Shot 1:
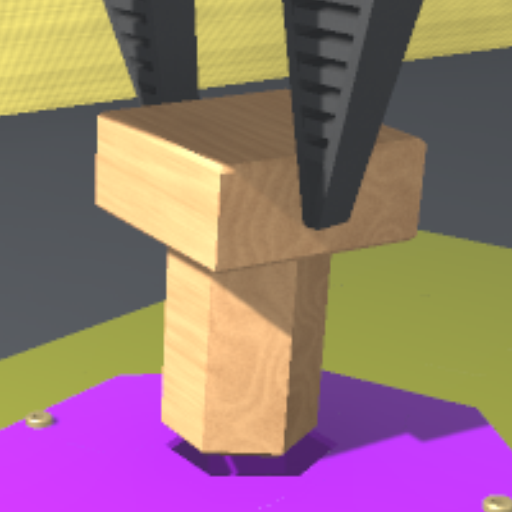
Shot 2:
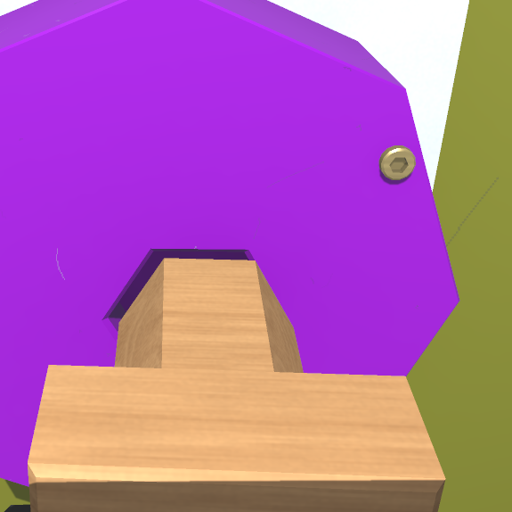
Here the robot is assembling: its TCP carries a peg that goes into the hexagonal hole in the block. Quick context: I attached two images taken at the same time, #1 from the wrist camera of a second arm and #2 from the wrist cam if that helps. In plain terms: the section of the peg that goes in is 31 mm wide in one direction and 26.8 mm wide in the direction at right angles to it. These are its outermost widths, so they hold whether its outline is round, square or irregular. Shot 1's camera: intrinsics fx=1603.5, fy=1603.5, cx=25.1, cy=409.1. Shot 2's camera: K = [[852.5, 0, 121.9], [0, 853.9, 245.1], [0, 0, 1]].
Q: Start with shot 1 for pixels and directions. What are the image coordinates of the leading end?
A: (238, 428)
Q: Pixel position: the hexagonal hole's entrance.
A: (251, 444)
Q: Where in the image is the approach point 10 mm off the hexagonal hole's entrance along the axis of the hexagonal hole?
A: (251, 398)
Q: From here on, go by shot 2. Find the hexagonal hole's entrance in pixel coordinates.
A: (195, 321)
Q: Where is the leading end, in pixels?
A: (205, 321)
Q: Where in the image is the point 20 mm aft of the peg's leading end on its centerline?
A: (209, 391)
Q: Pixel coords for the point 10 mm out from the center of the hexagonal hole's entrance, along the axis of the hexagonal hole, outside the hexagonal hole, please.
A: (199, 352)
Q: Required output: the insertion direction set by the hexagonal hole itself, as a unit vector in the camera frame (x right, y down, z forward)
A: [0.00, -0.46, 0.89]
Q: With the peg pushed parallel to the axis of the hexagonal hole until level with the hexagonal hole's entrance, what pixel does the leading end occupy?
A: (204, 311)
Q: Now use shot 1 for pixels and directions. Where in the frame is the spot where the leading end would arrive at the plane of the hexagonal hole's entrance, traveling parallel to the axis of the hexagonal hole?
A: (238, 444)
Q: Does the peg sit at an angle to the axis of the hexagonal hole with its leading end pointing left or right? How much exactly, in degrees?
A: 3° left
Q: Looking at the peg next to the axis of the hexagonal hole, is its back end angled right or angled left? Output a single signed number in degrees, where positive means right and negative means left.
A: 3
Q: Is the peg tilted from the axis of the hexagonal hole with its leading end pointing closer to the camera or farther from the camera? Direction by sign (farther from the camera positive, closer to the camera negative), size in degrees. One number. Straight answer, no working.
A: 2
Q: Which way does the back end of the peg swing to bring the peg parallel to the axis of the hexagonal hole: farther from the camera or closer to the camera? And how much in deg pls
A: 2° farther
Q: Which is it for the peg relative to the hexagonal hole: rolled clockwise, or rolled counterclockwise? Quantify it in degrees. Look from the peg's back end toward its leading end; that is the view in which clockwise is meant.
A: 1° counterclockwise
